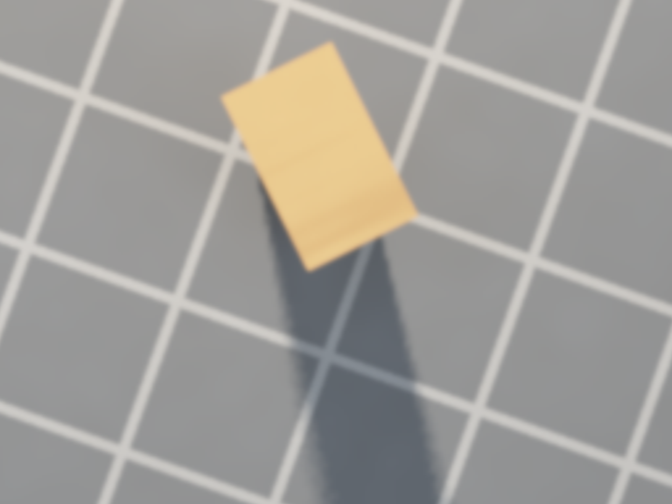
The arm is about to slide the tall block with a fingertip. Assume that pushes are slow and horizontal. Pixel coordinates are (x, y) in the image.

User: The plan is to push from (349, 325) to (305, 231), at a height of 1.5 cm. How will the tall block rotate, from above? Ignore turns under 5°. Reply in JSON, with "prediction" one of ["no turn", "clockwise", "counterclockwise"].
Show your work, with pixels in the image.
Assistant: In the image, it goes mostly up.
The center of mass is at (315, 167). Projected to the push's height, it's at (313, 172).
The push's line passes left of the center of mass.
Pushing up, left of the center of mass, turns it clockwise.
Answer: {"prediction": "clockwise"}
